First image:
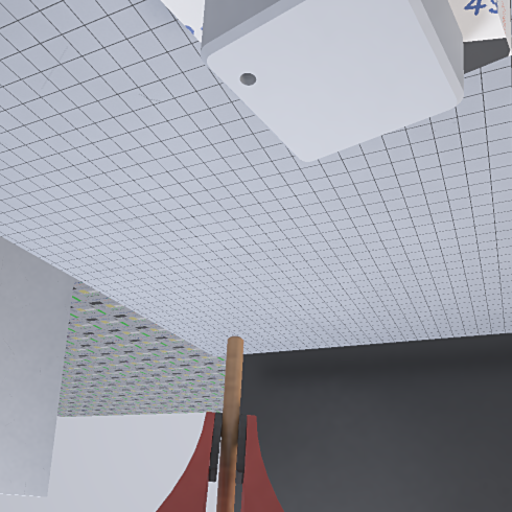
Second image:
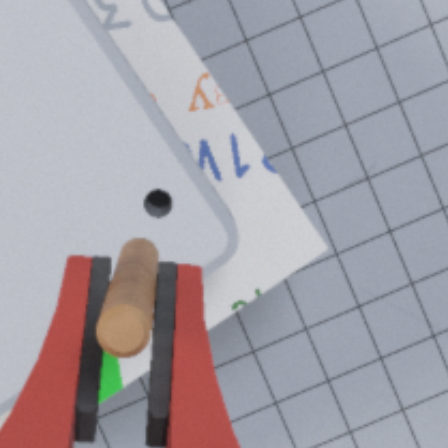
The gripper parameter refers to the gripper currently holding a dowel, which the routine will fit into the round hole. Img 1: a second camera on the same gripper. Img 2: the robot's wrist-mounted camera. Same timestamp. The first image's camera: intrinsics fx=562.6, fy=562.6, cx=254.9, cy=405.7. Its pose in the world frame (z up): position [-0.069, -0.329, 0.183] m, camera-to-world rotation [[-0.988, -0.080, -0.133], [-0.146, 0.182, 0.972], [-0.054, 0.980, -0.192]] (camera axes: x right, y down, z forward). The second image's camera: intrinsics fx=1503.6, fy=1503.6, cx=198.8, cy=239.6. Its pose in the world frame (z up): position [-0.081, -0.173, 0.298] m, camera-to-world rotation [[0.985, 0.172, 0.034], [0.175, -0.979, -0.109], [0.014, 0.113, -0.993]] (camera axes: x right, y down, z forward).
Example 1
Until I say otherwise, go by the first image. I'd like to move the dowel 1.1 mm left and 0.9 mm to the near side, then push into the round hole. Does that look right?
Yes. It's already straight, so go ahead.

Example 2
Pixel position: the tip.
[235, 337]

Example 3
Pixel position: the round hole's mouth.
[248, 79]

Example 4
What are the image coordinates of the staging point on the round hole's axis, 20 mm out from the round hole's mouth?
[243, 143]

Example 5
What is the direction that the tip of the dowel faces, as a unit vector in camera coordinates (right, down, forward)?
[0.05, -0.98, 0.20]

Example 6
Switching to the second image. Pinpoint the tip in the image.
[139, 256]

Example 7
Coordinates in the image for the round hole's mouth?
[158, 203]

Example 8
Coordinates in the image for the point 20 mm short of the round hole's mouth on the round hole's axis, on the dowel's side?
[156, 216]

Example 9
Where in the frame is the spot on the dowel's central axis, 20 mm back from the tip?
[133, 284]

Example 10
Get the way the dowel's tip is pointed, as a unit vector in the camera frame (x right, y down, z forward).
[-0.01, -0.12, 0.99]

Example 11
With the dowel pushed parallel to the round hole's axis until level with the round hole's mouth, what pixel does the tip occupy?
[151, 196]

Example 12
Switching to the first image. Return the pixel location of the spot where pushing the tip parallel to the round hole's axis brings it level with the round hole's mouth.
[251, 82]

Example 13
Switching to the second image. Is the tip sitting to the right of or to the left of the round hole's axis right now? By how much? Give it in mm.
1.0 mm left

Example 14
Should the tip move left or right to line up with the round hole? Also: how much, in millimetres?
1.0 mm right
